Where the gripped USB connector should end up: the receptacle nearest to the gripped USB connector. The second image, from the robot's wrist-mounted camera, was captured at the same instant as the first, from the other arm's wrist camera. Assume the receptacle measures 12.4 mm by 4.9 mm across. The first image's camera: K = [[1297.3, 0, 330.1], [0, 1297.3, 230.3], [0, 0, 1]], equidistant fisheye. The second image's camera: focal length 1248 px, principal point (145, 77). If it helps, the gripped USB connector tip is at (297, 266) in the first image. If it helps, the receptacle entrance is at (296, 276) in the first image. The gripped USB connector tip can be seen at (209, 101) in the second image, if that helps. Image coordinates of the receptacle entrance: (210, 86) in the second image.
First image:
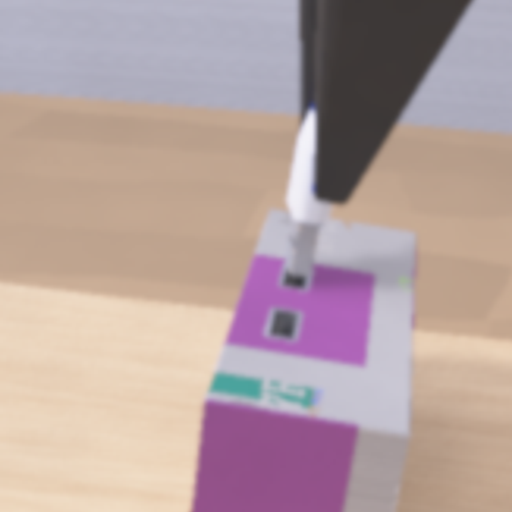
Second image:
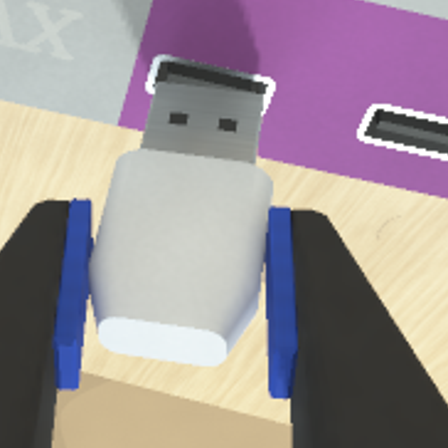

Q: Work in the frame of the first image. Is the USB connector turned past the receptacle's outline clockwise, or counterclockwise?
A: counterclockwise
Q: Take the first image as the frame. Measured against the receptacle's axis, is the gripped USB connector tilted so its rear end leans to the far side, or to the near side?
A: far side
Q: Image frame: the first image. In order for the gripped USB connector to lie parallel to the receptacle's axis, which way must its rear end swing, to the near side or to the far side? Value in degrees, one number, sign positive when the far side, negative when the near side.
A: -4
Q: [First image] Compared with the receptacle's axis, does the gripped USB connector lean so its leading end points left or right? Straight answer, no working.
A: left
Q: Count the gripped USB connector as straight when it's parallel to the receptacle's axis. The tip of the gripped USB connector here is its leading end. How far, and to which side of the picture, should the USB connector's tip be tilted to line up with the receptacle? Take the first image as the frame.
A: 2° to the right
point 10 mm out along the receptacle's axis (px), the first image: (302, 232)
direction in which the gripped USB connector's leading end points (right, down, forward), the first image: [-0.19, 0.94, 0.29]
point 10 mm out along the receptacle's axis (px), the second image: (203, 152)
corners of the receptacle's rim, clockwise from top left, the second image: (160, 58), (269, 83), (257, 112), (151, 88)
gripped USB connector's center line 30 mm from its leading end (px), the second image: (166, 318)
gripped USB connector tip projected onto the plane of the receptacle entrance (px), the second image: (210, 86)
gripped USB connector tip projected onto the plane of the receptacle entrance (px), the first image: (295, 276)
